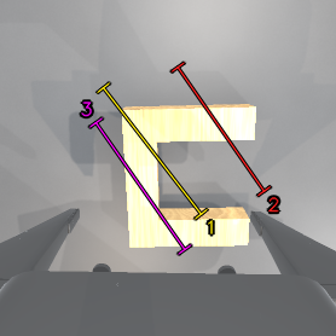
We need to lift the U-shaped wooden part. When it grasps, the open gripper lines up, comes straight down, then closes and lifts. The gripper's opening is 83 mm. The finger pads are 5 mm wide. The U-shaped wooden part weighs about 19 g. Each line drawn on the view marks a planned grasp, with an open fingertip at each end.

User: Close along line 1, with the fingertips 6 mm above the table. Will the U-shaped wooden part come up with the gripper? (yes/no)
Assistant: no
